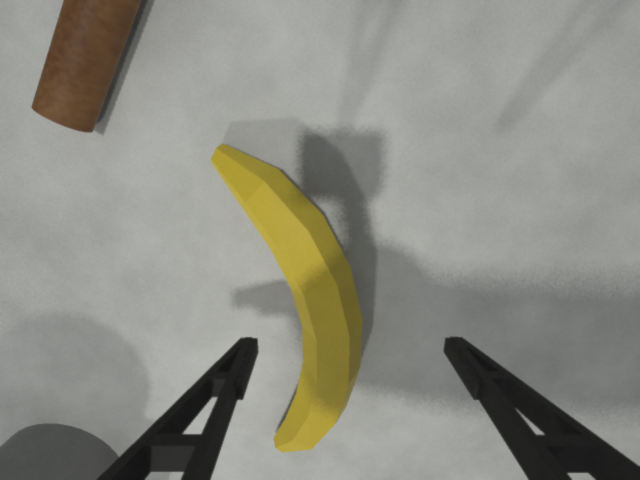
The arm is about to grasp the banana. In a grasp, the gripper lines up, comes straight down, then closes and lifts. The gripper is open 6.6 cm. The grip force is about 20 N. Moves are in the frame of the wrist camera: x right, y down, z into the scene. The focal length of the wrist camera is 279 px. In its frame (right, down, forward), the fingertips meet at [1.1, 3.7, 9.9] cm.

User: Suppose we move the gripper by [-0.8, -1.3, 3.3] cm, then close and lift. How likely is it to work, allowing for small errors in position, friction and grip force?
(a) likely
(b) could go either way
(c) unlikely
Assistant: c

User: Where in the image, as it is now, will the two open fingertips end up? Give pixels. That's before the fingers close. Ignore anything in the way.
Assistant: [257, 291] and [396, 290]

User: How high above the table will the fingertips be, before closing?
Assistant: 2.7 cm
